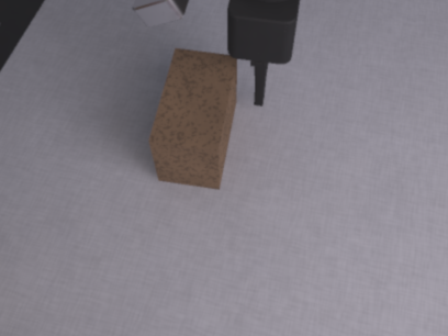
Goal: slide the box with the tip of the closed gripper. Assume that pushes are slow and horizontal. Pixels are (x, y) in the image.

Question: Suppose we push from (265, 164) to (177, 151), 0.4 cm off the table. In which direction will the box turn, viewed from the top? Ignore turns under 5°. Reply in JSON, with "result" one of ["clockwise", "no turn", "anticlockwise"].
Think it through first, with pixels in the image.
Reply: In the image, it goes mostly left.
The center of mass is at (197, 119). Projected to the push's height, it's at (199, 137).
The push's line passes below the center of mass.
Pushing left, below the center of mass, turns it clockwise.
Answer: {"result": "clockwise"}
